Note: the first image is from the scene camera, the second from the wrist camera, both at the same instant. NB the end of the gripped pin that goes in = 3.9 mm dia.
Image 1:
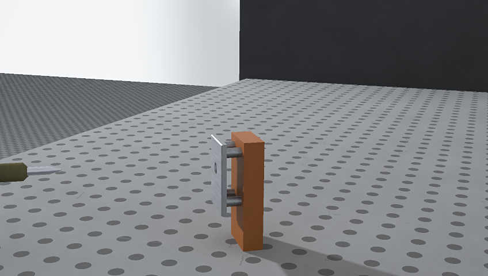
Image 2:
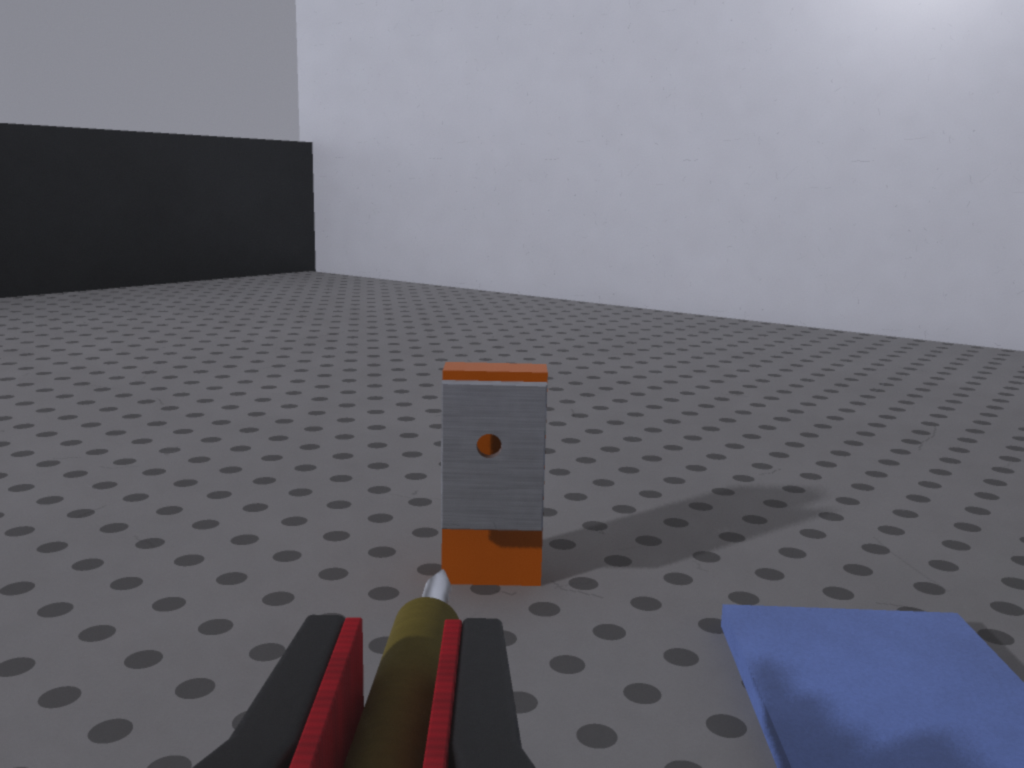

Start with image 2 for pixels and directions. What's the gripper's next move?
Tilt the gripped pin's tail end 2 degrees right, pivoting on its tip. Move the gripped pin 5.5 mm right and 1.9 mm away from the camera. Then push it straight in.
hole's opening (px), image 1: [215, 168]
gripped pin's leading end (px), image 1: [61, 169]
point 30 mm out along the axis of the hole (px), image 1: [156, 171]
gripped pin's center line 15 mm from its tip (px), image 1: [29, 171]
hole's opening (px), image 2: [489, 446]
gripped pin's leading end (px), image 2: [442, 571]
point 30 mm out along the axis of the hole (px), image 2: [485, 489]
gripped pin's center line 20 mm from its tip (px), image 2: [425, 636]
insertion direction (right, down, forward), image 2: [0.00, -0.22, 0.97]
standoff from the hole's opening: 74.6 mm
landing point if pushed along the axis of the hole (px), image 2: [466, 435]
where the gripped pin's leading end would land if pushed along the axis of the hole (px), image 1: [213, 160]
